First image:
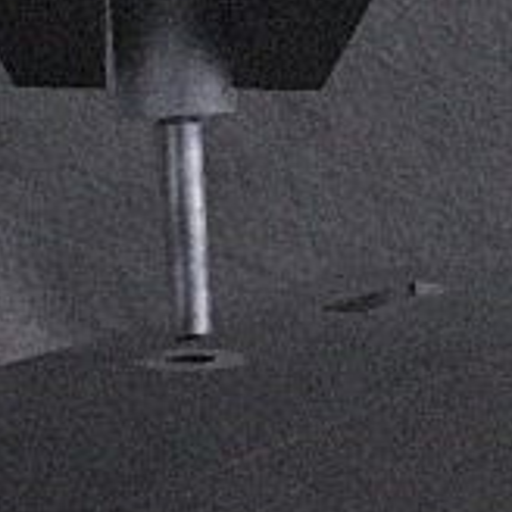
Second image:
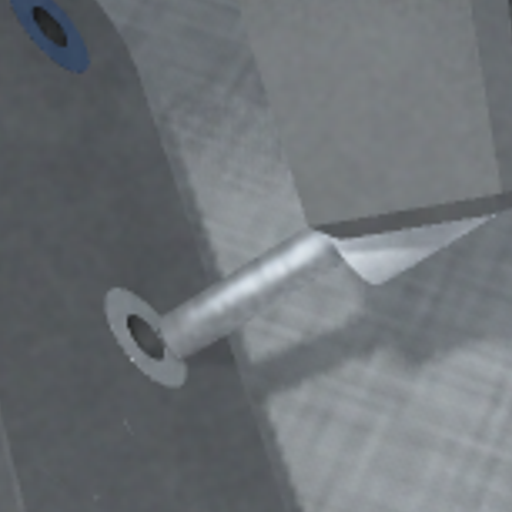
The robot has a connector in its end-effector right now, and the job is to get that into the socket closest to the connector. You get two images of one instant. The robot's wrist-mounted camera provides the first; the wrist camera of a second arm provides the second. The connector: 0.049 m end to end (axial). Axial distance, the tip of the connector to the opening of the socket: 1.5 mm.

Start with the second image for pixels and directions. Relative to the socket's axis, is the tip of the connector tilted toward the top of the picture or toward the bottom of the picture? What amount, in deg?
5 degrees up

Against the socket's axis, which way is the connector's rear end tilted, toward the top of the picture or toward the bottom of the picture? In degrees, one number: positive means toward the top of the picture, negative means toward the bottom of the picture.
-5

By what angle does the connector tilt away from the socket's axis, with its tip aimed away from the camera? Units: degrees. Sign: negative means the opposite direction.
-2

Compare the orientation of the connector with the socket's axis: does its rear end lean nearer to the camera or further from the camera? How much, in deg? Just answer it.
2 degrees further
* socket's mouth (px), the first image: (190, 359)
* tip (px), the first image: (189, 339)
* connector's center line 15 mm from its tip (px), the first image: (178, 154)
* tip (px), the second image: (168, 341)
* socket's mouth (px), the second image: (145, 337)
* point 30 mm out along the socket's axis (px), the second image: (427, 125)
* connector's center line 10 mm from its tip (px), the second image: (266, 280)
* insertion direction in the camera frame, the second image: [-0.70, 0.58, 0.41]
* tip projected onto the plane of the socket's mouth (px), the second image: (154, 351)
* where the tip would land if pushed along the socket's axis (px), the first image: (189, 356)

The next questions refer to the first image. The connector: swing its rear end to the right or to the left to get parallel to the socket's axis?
right

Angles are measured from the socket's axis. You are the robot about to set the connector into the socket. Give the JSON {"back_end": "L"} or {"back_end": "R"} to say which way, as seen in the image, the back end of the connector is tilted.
{"back_end": "L"}
